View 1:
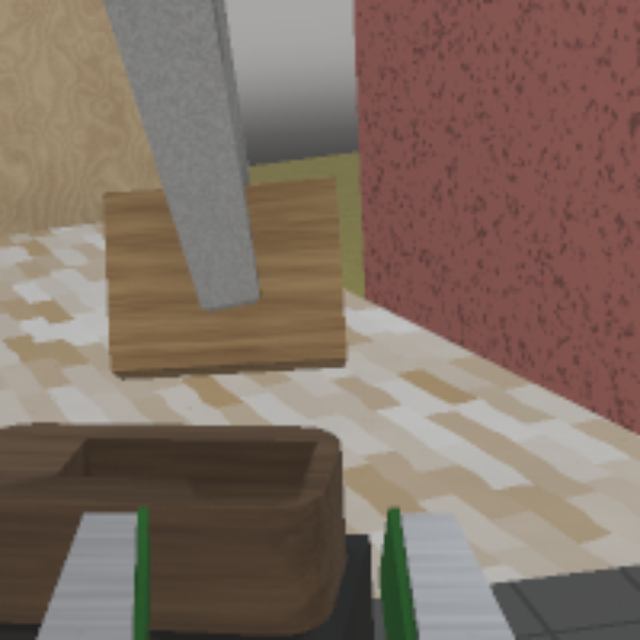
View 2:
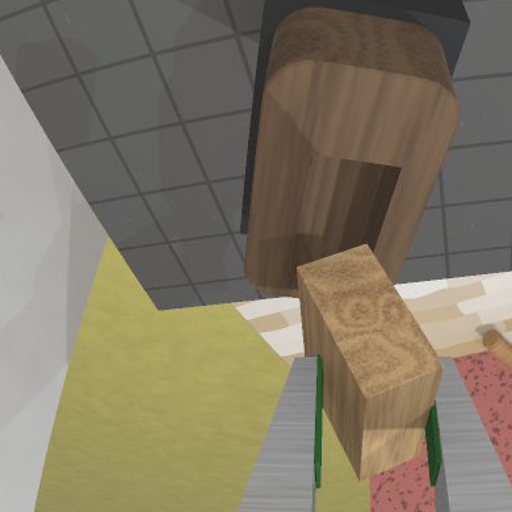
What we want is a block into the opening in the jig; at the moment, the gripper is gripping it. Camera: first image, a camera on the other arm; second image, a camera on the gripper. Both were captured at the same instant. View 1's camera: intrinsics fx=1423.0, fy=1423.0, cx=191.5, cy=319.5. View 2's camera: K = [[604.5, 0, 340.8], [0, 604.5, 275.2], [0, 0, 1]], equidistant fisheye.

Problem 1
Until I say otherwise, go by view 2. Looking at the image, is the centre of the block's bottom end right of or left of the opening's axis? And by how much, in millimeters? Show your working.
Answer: Leading end at [333, 315], opening at [337, 233]
Gap along the axis ≈ 19.2 mm
Pushed straight in, it lands at [333, 258]
Its miss has a component of 4.0 px left
Scale that way ≈ 3.7 px/mm
Offset = 4.0 / 3.7 = 1.1 mm
Final answer: 1.1 mm left
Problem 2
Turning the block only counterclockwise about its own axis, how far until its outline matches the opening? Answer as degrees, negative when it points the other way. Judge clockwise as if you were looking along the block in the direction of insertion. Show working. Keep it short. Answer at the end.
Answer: Across its leading end, its midline runs from [301, 326] to [363, 303]
Matched to the opening, that would run from [302, 322] to [363, 307]
So it's rolled about 10° counterclockwise
Final answer: -10
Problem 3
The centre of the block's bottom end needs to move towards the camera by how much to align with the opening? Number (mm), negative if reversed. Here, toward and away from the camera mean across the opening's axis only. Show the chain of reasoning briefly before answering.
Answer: View 2: leading end at [333, 315], opening at [337, 233]
View 1: leading end at [230, 369], opening at [188, 458]
Let g be the gap along the axis, d the offset away from view 2's camera, and s the offset to the right in view 2
s ≈ -1.1 mm
In view 2 it looks 20.8 mm out along the axis: 0.73 g + 0.69 d = 20.8
In view 1 it looks 9.8 mm across the axis (right is positive): 1.0 d + 0.09 s = 9.8
Solving: g = 19.1 mm, d = 9.9 mm
Final answer: +9.9
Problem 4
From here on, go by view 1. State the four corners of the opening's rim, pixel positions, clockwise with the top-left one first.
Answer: [87, 437], [318, 441], [302, 481], [55, 475]
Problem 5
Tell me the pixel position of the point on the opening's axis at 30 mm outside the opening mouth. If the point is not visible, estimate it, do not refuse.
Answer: [177, 319]
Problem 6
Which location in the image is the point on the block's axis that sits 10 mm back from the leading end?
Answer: [227, 320]
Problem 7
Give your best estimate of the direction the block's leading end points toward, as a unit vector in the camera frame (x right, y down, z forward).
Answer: [0.05, 0.99, -0.14]
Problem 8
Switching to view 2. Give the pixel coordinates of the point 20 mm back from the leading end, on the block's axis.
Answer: [366, 376]
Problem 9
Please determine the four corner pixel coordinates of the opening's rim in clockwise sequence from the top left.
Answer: [311, 154], [401, 167], [358, 296], [286, 287]
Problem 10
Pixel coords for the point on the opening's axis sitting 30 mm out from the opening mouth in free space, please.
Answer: [337, 327]
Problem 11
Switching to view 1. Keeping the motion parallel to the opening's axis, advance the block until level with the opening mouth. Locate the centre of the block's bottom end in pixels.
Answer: [236, 458]
